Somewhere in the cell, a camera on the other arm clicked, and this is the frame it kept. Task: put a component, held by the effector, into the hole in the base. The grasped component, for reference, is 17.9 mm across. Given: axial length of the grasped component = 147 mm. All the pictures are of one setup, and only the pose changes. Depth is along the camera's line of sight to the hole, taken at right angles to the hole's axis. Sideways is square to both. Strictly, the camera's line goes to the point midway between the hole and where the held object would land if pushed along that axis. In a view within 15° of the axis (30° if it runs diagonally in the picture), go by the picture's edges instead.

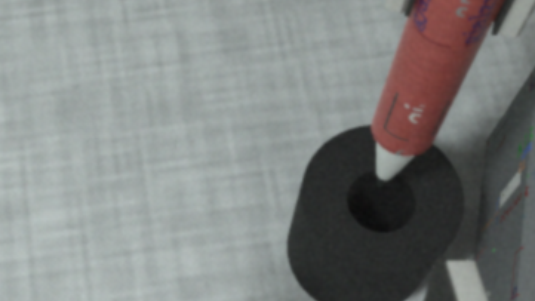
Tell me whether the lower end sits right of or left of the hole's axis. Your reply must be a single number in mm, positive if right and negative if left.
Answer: -2.5
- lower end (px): [379, 185]
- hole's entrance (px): [381, 201]
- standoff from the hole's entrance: 8.8 mm

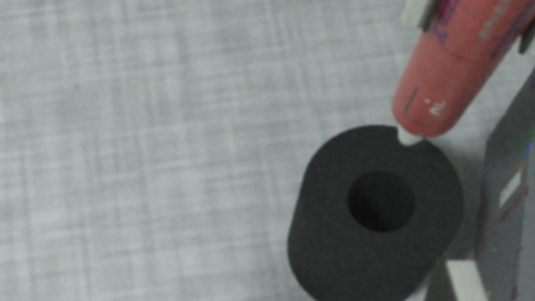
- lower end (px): [403, 145]
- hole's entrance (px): [381, 201]
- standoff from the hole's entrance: 26.6 mm

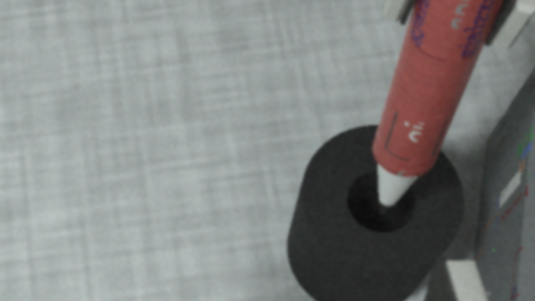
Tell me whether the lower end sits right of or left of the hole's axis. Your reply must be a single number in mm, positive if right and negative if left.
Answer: +2.0
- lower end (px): [382, 212]
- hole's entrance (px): [381, 201]
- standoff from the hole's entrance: 2.5 mm

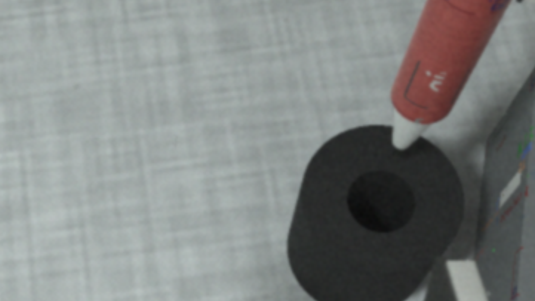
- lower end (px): [395, 154]
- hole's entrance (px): [381, 201]
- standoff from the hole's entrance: 7.9 mm

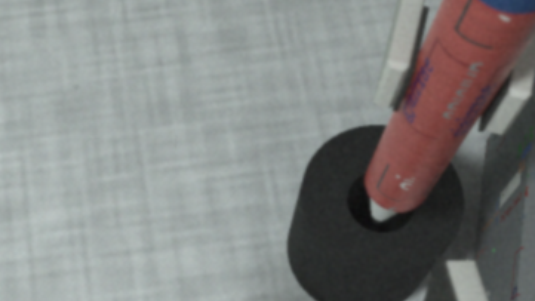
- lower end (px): [375, 221]
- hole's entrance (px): [381, 201]
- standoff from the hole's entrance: 1.0 mm
